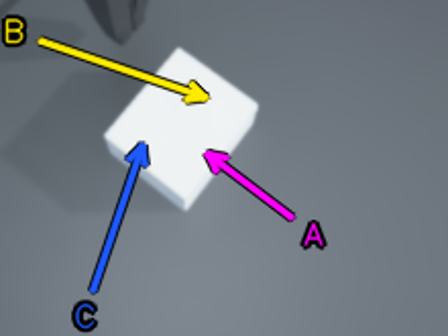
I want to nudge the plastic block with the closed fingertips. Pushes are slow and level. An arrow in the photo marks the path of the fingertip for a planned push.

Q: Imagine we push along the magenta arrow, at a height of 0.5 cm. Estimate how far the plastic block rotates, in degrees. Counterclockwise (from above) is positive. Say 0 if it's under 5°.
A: 0
